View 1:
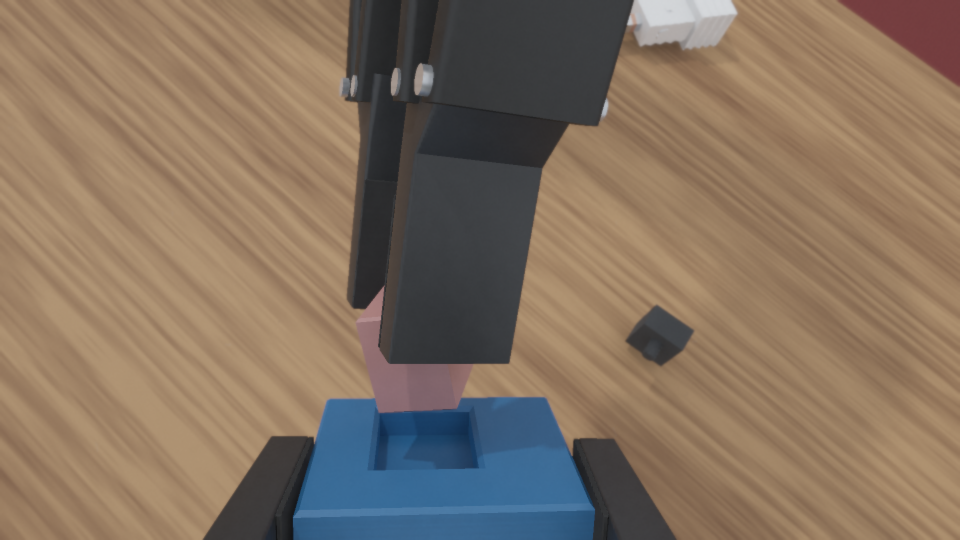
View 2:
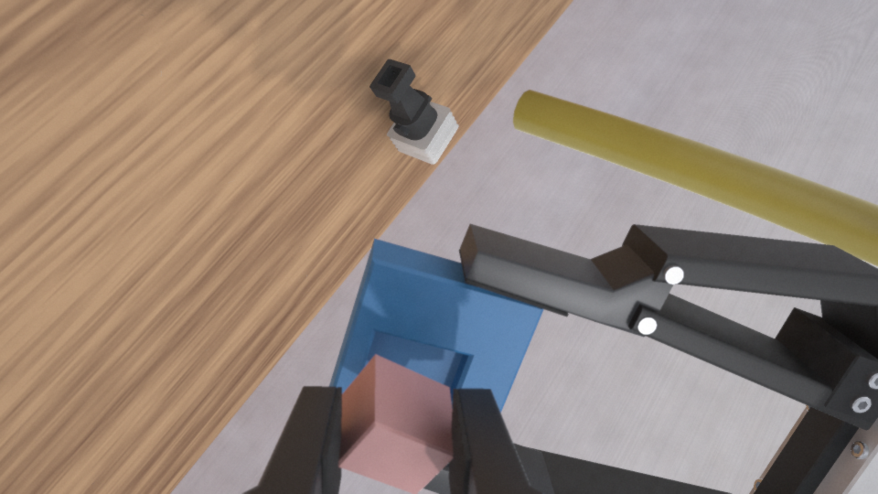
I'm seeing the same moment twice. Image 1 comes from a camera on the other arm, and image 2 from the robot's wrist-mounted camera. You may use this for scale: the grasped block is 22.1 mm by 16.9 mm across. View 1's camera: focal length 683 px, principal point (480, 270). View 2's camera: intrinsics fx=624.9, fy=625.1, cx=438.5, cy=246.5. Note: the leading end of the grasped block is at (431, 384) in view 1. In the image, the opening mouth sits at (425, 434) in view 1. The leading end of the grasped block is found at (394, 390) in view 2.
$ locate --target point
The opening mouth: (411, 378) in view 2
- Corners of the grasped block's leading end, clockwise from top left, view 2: (376, 355), (445, 386), (411, 422), (343, 394)
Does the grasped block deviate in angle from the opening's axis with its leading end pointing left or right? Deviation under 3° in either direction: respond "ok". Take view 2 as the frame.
ok
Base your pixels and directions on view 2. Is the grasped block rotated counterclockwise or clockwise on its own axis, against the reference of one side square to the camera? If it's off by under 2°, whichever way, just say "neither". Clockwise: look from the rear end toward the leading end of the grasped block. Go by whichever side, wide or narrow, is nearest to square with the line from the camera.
Clockwise
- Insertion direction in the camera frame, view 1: [-0.03, 0.97, 0.24]
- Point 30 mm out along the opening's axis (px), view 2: (414, 450)
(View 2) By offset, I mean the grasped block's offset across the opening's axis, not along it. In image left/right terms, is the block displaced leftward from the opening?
Yes
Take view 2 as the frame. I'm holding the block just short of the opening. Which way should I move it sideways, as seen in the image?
Right.
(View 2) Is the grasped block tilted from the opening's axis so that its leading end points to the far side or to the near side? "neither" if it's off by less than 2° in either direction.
Near side
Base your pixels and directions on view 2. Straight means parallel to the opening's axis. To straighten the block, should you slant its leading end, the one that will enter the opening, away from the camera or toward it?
away
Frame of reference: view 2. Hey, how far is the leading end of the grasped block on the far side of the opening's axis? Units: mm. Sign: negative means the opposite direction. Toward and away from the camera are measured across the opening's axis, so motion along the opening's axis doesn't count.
-2.6
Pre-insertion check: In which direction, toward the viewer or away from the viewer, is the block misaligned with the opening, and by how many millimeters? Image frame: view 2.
Toward the viewer, 2.6 mm
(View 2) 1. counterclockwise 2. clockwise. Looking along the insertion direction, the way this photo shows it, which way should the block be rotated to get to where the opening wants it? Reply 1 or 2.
1
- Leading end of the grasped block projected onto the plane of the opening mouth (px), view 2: (395, 370)
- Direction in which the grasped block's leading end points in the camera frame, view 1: [0.17, 0.92, 0.34]
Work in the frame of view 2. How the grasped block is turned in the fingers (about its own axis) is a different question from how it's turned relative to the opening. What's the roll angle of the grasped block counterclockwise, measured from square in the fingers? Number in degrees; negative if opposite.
-32
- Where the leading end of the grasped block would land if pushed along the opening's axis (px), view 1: (430, 424)
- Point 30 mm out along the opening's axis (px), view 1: (427, 301)
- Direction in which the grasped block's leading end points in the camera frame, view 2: [-0.08, -0.55, 0.83]
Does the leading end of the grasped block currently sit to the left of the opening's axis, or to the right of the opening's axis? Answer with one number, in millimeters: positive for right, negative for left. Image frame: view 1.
1.0
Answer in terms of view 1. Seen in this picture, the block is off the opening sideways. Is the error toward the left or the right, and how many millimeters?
Toward the right, 1.0 mm
